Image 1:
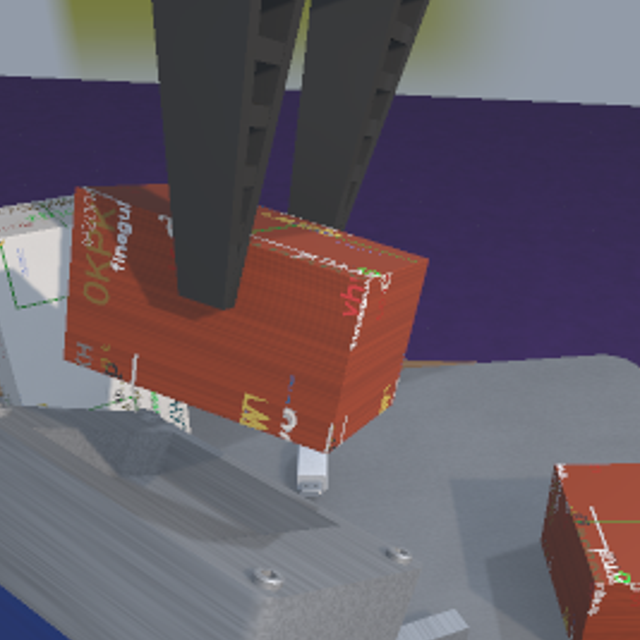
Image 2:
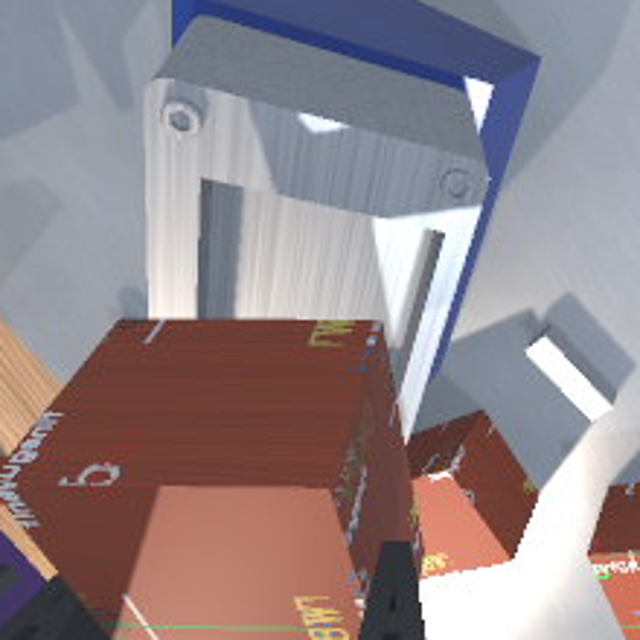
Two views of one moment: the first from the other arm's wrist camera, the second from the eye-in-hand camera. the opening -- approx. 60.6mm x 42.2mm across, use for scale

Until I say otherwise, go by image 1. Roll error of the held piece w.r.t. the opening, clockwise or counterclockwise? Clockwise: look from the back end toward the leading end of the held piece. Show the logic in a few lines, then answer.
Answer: Across its leading end, its midline runs from [121, 342] to [362, 427]
Matched to the opening, that would run from [152, 336] to [338, 437]
So it's rolled about 20° counterclockwise
So: counterclockwise
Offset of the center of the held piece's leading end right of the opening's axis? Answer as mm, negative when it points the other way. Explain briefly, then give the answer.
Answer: Leading end at [239, 383], opening at [189, 477]
Gap along the axis ≈ 25.5 mm
Pushed straight in, it lands at [210, 489]
Its miss has a component of 22.8 px right
Scale that way ≈ 4.46 px/mm
Offset = 22.8 / 4.46 = 5.1 mm
So: 5.1
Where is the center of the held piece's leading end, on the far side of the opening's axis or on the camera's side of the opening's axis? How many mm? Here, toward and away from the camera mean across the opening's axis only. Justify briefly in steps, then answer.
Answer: Image 1: leading end at [239, 383], opening at [189, 477]
Image 2: leading end at [295, 453], opening at [308, 339]
Let g be the gap along the axis, d the offset away from image 1's camera, and s the offset to the right in image 1
s ≈ 5.1 mm
In image 1 it looks 23.1 mm out along the axis: 0.95 g + 0.3 d = 23.1
In image 2 it looks 0.2 mm across the axis (right is positive): 0.75 d + 0.66 s = 0.2
Solving: g = 25.6 mm, d = -4.2 mm
So: 4.2 mm to the camera's side
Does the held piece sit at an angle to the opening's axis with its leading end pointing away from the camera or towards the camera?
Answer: away
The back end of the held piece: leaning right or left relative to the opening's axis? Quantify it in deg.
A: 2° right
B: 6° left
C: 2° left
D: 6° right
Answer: B
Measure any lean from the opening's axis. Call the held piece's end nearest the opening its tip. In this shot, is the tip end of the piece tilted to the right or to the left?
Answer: It's tilted to the right.
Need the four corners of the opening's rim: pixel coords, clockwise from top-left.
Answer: [31, 427], [172, 431], [341, 525], [212, 540]
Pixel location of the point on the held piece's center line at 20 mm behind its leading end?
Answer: [254, 294]
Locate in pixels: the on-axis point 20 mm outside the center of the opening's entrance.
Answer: [211, 396]
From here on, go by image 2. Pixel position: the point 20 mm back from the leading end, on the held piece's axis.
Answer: [261, 541]
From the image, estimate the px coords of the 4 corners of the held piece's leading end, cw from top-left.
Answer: [119, 318], [382, 319], [425, 552], [232, 549]
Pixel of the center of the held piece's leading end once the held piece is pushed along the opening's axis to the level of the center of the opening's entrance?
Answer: [306, 364]
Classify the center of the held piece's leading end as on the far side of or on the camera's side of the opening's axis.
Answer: far side
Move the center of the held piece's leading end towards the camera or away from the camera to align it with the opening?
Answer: towards
